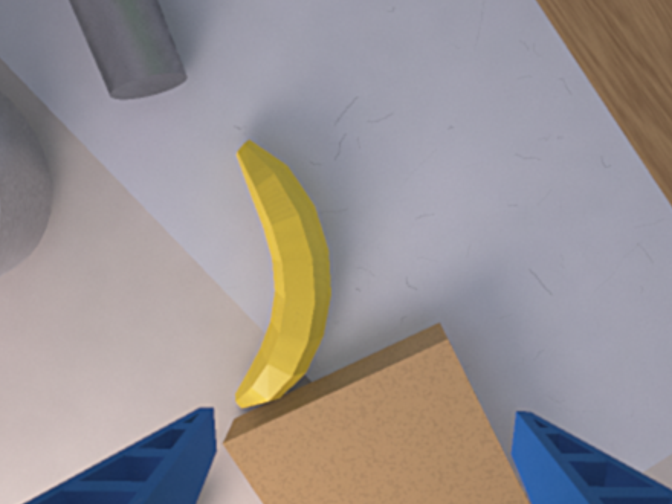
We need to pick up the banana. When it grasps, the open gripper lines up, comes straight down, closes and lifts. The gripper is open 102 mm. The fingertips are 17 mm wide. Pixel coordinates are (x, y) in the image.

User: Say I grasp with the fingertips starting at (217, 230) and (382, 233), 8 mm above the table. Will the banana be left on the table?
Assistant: No.
